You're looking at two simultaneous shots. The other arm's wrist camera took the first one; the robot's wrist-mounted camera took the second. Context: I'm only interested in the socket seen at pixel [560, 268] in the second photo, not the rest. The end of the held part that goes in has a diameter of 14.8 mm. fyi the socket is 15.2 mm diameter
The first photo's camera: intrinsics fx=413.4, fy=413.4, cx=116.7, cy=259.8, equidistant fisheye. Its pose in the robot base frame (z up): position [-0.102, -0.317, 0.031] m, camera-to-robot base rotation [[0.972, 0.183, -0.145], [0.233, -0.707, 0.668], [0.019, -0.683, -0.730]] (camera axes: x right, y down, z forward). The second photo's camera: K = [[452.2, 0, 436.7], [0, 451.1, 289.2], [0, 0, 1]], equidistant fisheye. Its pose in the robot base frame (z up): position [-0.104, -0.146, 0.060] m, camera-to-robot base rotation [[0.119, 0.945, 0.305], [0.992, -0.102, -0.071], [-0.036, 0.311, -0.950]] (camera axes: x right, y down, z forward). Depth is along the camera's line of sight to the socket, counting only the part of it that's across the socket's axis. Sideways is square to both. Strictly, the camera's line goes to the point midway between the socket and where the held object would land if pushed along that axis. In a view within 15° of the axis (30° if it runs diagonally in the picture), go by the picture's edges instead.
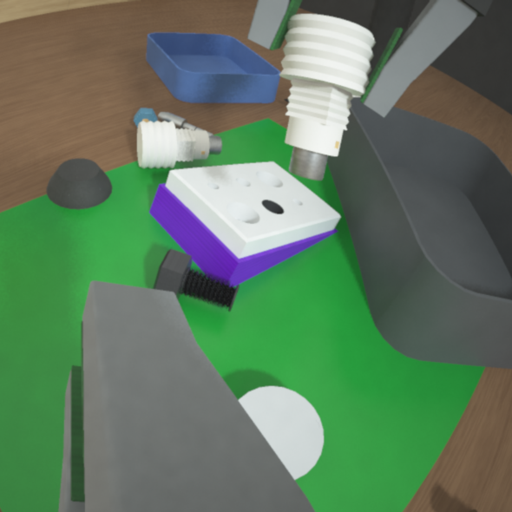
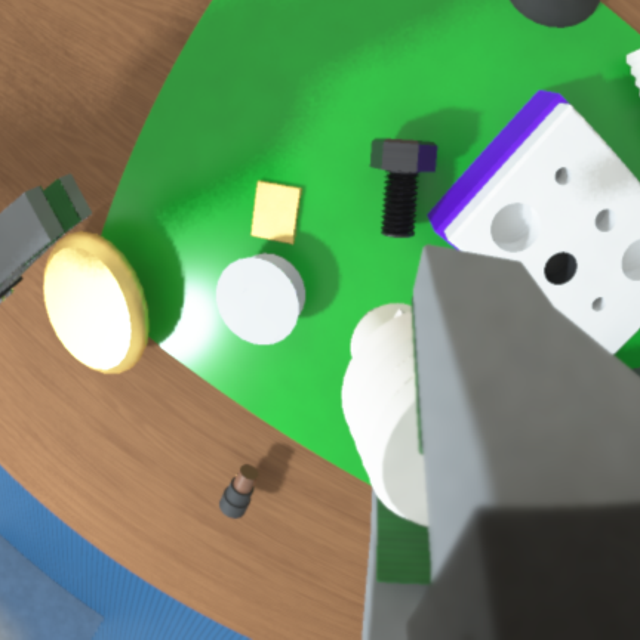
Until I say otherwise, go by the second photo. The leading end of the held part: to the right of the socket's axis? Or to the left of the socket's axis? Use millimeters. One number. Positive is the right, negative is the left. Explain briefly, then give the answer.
Leading end at (382, 330), socket at (560, 268)
Gap along the axis ≈ 56.3 mm
Pushed straight in, it lands at (381, 258)
Its miss has a component of 156.6 px to the left
Scale that way ≈ 2.45 px/mm
Offset = 156.6 / 2.45 = 63.9 mm
So: -63.9
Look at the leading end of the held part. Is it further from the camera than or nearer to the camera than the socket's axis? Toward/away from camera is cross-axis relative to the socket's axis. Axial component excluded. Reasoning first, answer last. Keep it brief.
The second photo: leading end at (382, 330), socket at (560, 268)
The first photo: leading end at (305, 175), socket at (272, 206)
Let g be the gap along the axis, d the offset away from the second photo's camera, and s the offset to the right in the second photo
s ≈ -63.9 mm
In the second photo it looks -20.6 mm out along the axis: 0.52 g + 0.81 d + 0.26 s = -20.6
In the first photo it looks 17.8 mm out along the axis: 0.9 g + 0.27 d + 0.34 s = 17.8
Solving: g = 56.2 mm, d = -41.0 mm
So: nearer
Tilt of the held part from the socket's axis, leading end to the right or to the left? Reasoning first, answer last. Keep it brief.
Leading end at (382, 330)
20 mm back along its center line: (403, 357)
If it were straight, that would be at (383, 371)
The difference has a component of 23.5 px to the right
At about 3.92 px/mm, that's 23.5 / 3.92 = 6.0 mm
Its back end leans asin(6.0 / 20) = 17° that way, so its leading end points to the left
So: left
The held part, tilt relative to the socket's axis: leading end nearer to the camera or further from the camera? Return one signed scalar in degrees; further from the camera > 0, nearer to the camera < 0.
2
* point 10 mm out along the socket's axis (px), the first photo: (279, 193)
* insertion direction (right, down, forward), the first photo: [-0.19, 0.74, 0.65]
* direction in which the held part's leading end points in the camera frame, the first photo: [-0.12, 0.91, 0.41]
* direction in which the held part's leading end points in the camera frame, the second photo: [-0.36, -0.25, 0.90]
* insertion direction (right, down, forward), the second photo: [-0.11, -0.43, 0.90]
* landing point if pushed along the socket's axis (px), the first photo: (254, 274)
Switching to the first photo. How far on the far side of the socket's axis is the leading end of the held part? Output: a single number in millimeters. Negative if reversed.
-75.5
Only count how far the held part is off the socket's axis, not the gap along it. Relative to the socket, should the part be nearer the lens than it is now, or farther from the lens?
Farther
